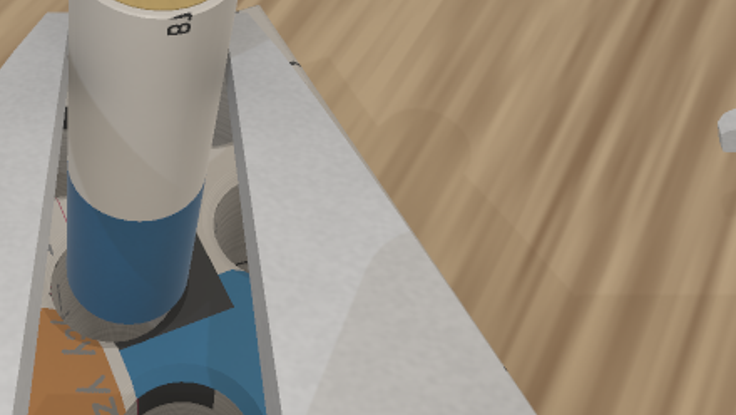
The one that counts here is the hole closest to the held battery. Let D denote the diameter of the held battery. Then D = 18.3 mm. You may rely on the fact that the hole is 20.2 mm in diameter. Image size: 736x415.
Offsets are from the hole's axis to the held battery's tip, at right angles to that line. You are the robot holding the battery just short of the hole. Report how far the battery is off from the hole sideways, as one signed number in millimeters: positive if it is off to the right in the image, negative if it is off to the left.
+2.2 mm
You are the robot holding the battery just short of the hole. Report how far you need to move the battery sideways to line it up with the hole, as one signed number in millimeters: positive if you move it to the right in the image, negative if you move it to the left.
-2.2 mm
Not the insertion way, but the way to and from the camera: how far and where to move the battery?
3.6 mm farther from the camera
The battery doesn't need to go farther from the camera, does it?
Yes, it does.
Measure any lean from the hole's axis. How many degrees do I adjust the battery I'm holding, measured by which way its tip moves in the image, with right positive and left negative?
3°
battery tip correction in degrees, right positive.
3
